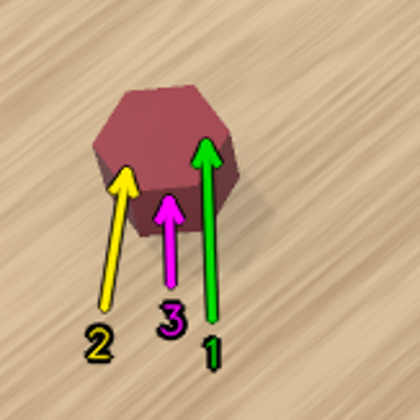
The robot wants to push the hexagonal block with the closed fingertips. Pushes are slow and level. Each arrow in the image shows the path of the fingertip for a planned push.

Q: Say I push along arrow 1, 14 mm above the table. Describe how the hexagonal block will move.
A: It slides, and turns counterclockwise by about 30° (seen from above).
